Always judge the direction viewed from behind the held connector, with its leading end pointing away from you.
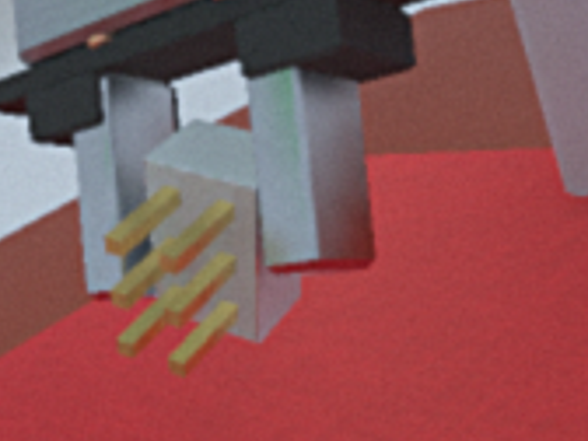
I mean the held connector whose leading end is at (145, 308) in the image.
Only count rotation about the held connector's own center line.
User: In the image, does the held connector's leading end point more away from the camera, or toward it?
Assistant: toward

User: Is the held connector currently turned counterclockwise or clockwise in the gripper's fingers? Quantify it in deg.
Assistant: 25.4 degrees counterclockwise
